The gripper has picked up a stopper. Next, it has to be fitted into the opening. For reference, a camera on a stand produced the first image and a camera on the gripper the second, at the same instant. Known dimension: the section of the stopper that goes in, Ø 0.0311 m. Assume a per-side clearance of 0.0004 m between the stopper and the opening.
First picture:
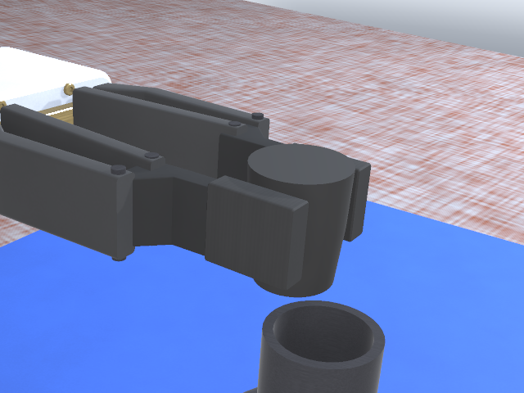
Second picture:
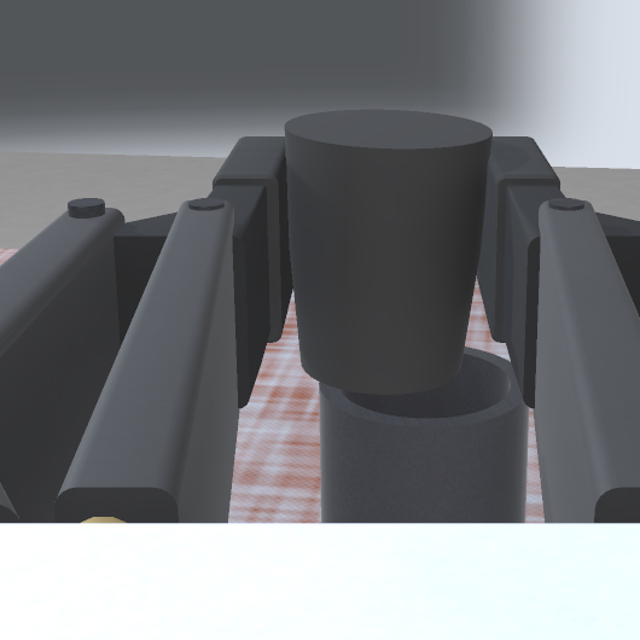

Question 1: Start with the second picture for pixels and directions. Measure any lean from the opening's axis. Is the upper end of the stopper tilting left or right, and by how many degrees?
Right, 2 degrees

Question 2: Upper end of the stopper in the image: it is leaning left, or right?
right

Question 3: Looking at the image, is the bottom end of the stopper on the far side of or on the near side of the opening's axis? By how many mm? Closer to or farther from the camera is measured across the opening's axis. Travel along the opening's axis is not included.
17.2 mm to the near side

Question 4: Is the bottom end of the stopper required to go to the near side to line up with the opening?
no

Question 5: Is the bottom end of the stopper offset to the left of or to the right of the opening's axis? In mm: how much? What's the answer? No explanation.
7.6 mm left

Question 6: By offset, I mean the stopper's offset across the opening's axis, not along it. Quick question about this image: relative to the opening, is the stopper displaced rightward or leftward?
It's displaced leftward.
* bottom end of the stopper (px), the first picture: [292, 275]
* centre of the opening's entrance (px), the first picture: [323, 332]
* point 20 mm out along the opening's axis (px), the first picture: [330, 276]
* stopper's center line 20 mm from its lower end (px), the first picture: [297, 220]
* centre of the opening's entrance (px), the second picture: [424, 381]
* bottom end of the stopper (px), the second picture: [381, 361]
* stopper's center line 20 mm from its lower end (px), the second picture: [384, 247]
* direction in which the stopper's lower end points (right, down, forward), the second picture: [-0.03, 0.97, 0.25]
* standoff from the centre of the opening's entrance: 10.9 mm
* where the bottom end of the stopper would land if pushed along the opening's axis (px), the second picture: [381, 421]
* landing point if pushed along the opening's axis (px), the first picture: [290, 304]

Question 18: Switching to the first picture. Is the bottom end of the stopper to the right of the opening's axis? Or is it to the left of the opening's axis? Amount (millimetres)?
11.7 mm left
